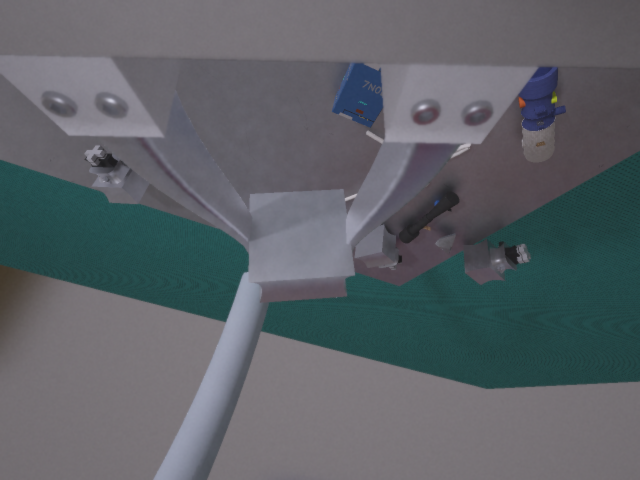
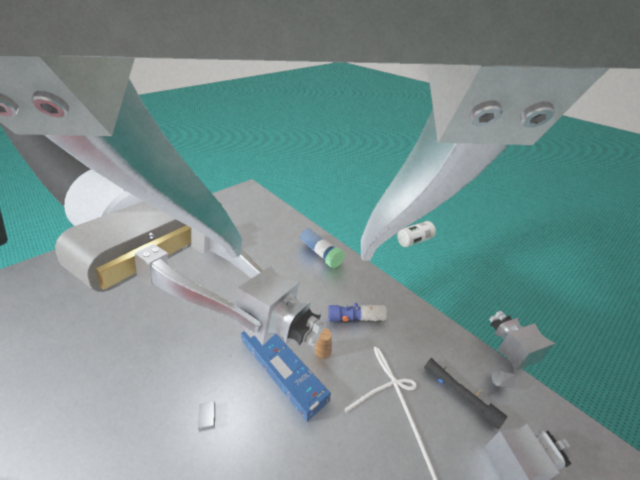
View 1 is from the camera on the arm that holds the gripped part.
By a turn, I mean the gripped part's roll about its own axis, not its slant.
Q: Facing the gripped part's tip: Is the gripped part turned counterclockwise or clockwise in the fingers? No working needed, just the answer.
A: Clockwise
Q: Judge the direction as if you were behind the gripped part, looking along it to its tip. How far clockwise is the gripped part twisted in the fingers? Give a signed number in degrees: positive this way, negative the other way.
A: -6
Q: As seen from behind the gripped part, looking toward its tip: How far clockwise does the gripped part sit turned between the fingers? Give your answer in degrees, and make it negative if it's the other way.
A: -6
